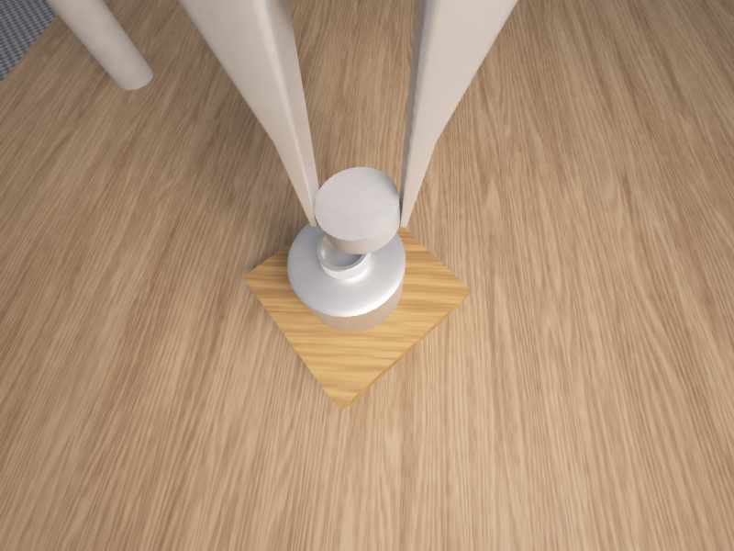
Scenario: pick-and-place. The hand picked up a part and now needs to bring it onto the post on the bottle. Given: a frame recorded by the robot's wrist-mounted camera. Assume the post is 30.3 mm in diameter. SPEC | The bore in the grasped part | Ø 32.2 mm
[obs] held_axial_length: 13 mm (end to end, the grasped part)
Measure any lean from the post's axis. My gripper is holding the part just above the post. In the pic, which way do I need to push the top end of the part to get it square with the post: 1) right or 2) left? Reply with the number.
1
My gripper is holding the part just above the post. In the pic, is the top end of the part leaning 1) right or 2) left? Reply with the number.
2
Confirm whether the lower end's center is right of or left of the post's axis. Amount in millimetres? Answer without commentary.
12.0 mm right
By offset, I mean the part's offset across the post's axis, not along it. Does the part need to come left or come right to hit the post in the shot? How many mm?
Left, 12.0 mm
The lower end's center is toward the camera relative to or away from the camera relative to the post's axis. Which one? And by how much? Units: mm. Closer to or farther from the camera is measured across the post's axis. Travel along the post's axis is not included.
5.9 mm toward
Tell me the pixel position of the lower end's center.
(361, 218)
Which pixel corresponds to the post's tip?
(342, 246)
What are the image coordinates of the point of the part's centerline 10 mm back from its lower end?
(357, 205)
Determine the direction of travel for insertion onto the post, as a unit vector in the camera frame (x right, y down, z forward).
[0.06, 0.38, 0.92]
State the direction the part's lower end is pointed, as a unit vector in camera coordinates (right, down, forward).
[0.15, 0.36, 0.92]
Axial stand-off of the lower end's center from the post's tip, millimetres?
31.8 mm
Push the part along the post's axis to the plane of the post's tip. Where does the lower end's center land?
(365, 251)
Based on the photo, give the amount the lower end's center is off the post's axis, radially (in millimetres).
13.4
